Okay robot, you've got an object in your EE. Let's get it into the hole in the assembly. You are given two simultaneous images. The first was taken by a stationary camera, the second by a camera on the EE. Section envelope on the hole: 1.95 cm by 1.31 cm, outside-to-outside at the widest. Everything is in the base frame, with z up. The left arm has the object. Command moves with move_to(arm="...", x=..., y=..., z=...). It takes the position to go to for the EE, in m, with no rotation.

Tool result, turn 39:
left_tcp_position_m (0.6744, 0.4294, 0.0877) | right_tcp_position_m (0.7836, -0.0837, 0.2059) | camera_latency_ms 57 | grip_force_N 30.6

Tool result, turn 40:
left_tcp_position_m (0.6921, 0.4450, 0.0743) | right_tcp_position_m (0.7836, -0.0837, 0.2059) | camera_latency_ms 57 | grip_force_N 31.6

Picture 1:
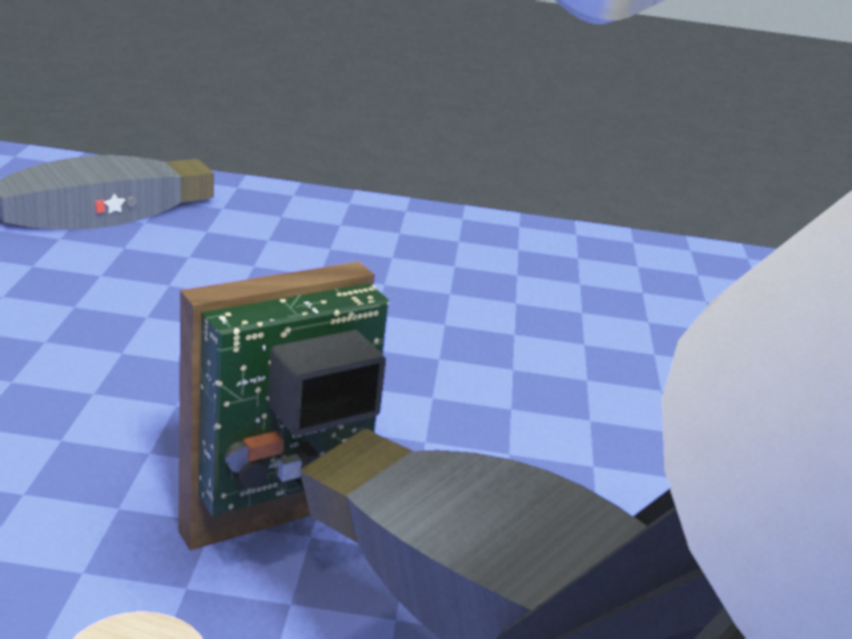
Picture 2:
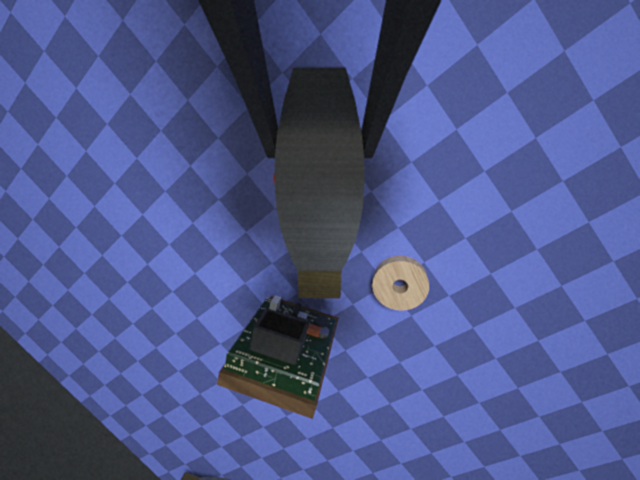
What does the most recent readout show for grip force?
31.6 N
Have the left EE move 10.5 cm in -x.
move_to(arm="left", x=0.5871, y=0.4450, z=0.0743)
